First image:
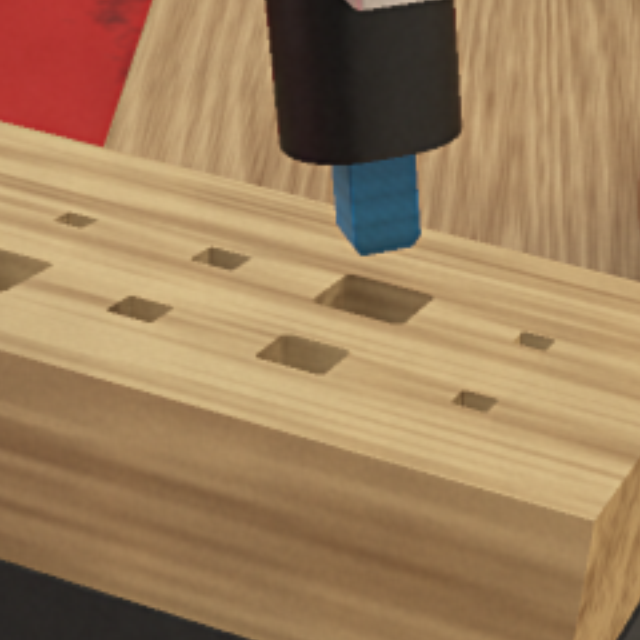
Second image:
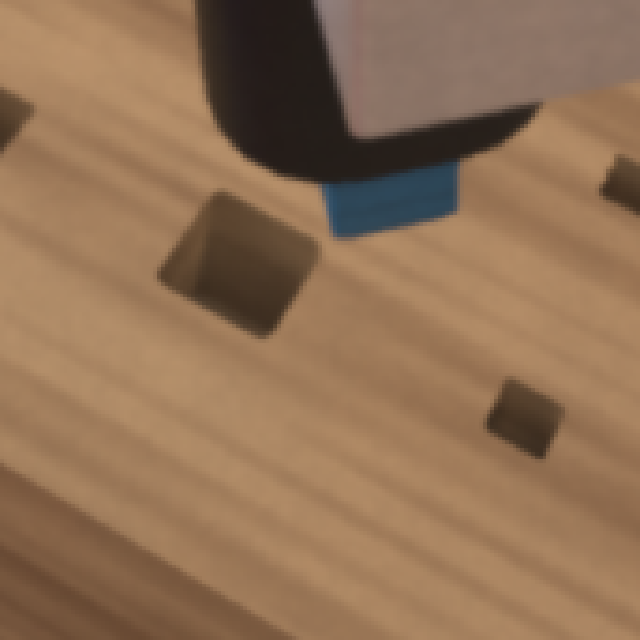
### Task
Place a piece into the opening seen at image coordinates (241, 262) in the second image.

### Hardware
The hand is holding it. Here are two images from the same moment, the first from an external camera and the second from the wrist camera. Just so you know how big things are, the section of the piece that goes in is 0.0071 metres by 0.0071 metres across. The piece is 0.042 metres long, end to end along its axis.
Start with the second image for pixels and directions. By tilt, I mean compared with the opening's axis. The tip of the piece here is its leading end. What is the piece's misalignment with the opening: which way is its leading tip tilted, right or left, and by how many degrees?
Right, 10.4 degrees
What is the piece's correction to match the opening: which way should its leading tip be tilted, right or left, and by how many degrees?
Left, 10.4 degrees
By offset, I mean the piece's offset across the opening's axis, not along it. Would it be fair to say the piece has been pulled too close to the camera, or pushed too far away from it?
pulled
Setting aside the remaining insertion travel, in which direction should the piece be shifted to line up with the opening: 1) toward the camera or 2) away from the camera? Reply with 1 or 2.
2
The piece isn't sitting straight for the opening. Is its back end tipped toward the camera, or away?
Toward
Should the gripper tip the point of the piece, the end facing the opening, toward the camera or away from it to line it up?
Toward the camera
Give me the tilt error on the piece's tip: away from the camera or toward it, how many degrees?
Away from the camera, 5.3°
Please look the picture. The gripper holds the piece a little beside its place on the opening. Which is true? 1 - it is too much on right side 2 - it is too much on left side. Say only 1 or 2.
1
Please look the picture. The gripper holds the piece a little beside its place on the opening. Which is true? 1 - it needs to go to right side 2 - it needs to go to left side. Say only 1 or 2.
2
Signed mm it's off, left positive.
-6.8 mm
